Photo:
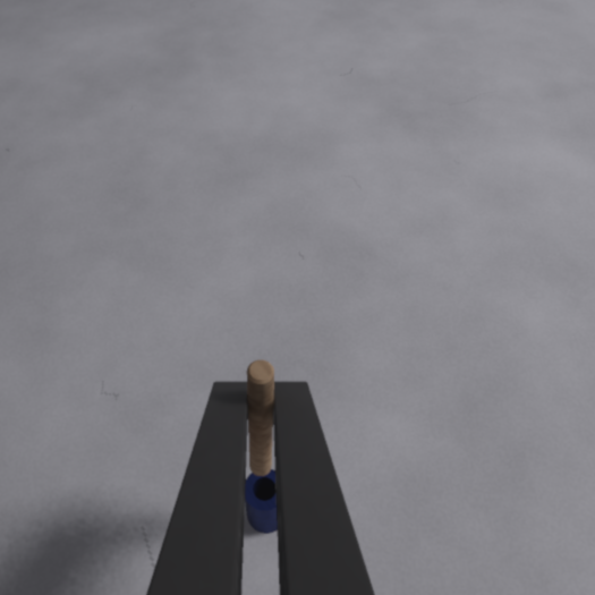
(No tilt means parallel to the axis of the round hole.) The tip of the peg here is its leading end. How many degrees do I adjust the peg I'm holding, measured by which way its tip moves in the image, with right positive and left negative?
2°
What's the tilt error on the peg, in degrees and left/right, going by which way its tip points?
2° left
